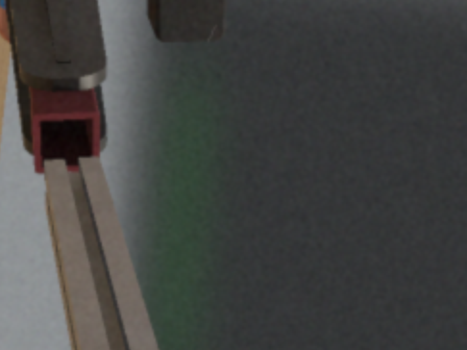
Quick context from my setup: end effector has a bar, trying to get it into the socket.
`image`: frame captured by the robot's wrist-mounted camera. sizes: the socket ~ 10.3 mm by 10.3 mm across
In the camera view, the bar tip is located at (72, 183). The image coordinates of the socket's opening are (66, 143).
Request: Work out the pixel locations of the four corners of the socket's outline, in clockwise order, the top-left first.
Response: (39, 120), (92, 118), (93, 165), (41, 167)

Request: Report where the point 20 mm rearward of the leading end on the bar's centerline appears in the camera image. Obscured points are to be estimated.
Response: (86, 241)

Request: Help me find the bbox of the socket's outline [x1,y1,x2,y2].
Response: [39, 118, 93, 167]

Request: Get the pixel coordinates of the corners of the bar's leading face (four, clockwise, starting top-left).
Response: (43, 160), (99, 156), (99, 204), (45, 209)

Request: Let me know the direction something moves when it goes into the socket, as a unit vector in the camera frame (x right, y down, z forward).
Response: [-0.13, -0.41, 0.90]

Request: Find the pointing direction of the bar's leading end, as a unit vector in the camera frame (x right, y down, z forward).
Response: [-0.19, -0.41, 0.89]

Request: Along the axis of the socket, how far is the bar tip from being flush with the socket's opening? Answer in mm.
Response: 16 mm

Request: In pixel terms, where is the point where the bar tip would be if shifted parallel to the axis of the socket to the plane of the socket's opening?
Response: (66, 143)

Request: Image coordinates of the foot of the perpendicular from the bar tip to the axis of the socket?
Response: (72, 183)

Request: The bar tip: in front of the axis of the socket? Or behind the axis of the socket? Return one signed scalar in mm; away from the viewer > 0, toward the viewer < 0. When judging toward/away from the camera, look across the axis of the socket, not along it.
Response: 0

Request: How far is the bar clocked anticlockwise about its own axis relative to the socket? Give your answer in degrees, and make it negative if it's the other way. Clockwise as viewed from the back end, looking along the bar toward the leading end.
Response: 0

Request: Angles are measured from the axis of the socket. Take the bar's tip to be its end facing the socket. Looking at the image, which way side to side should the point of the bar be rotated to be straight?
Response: Right

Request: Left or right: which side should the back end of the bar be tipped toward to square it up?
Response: Left

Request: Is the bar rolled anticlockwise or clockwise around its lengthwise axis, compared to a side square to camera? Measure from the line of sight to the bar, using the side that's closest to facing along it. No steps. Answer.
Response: clockwise
